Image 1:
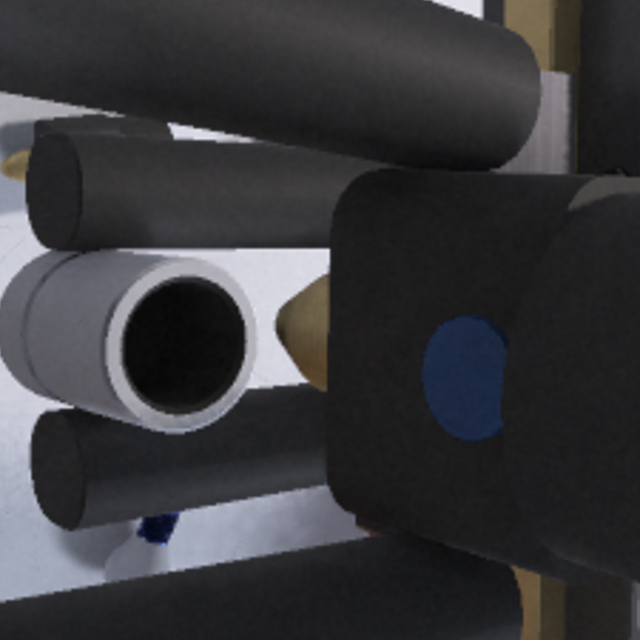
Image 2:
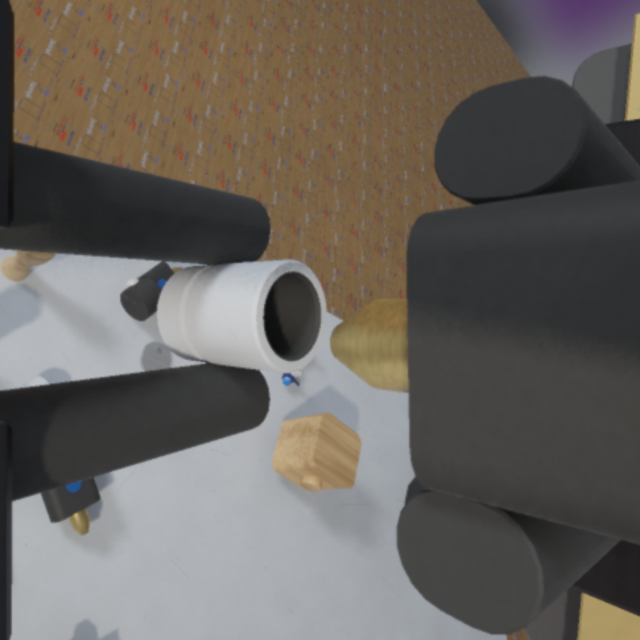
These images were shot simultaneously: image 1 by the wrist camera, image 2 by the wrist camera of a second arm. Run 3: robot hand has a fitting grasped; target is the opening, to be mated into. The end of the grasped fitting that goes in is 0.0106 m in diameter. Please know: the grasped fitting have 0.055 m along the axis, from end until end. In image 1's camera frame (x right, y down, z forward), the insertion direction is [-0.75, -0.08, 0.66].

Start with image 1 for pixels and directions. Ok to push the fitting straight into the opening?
No. Swing the fitting's tail end 3° toward the viewer, pivoting on its tip. Shift the fitting 0.004 m toward the bottom of the picture and 0.004 m toward the viewer. Then guide it straight in.
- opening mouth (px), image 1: (186, 345)
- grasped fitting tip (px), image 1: (295, 323)
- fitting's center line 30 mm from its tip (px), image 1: (552, 366)
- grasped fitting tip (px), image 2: (341, 341)
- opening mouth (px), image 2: (294, 316)
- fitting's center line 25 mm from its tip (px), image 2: (557, 352)
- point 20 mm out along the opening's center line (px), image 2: (419, 320)
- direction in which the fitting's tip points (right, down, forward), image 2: [-0.70, 0.02, 0.71]
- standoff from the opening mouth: 0.011 m
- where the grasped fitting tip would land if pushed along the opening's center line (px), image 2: (274, 337)
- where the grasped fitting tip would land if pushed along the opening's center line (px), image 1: (225, 313)
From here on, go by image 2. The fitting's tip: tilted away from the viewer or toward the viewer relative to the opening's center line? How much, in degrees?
away, 3°
